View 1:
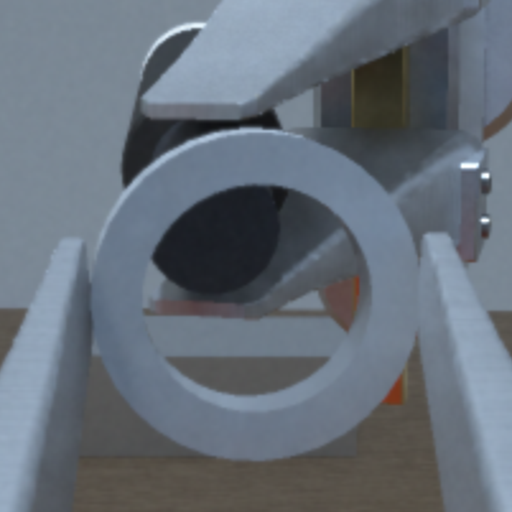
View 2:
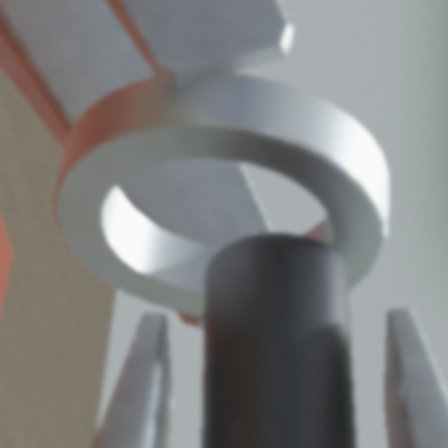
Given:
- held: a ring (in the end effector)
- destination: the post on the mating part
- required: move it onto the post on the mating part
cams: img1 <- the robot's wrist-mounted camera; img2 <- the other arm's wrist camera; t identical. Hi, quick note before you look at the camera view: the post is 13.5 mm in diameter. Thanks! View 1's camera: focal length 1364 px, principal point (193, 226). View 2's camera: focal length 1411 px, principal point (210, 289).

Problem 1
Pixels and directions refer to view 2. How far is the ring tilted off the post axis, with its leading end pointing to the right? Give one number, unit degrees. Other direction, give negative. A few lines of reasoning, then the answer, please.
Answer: Leading end at (217, 231)
10 mm back along its center line: (228, 148)
If it were straight, that would be at (219, 154)
The difference has a component of 9.7 px to the right
At about 10.21 px/mm, that's 9.7 / 10.21 = 1.0 mm
Its back end leans asin(1.0 / 10) = 6° that way, so its leading end points to the left
Final answer: -6
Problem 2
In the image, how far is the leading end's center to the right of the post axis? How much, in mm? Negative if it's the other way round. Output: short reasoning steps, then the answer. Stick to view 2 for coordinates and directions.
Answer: Leading end at (217, 231), post at (275, 278)
Gap along the axis ≈ 3.0 mm
Pushed straight on, it lands at (217, 255)
Its miss has a component of 58.4 px to the left
Scale that way ≈ 10.71 px/mm
Offset = 58.4 / 10.71 = 5.5 mm
Final answer: -5.5
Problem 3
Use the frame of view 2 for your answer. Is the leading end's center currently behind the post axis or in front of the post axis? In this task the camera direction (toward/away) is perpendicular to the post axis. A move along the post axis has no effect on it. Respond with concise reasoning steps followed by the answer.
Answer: View 2: leading end at (217, 231), post at (275, 278)
View 1: leading end at (250, 288), post at (211, 228)
Let g be the gap along the axis, d the offset away from view 2's camera, and s the offset to the right in view 2
s ≈ -5.5 mm
In view 2 it looks 4.5 mm out along the axis: 0.78 g - 0.62 d - 0.02 s = 4.5
In view 1 it looks 3.3 mm across the axis (right is positive): -1.0 d + 0.03 s = 3.3
Solving: g = 2.9 mm, d = -3.5 mm
Final answer: in front
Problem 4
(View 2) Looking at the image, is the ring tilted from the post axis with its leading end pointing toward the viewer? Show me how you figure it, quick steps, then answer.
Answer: Leading end at (217, 231)
10 mm back along its center line: (228, 148)
If it were straight, that would be at (219, 154)
The difference has a component of 5.9 px toward the viewer
At about 7.11 px/mm, that's 5.9 / 7.11 = 0.8 mm
Its back end leans asin(0.8 / 10) = 5° that way, so its leading end points away from the viewer
Final answer: no
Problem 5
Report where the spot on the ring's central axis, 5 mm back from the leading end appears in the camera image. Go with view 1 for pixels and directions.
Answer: (256, 297)
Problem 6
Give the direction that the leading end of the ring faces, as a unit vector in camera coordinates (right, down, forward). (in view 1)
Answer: [-0.08, -0.13, 0.99]
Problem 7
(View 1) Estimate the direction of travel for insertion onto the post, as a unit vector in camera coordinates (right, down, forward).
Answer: [-0.01, -0.23, 0.97]
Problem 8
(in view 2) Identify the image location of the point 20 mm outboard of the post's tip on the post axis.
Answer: (273, 127)
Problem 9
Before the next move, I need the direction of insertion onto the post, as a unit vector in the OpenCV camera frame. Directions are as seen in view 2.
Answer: [-0.01, 0.79, -0.62]
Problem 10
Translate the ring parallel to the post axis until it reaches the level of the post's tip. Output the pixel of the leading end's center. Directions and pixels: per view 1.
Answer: (248, 280)
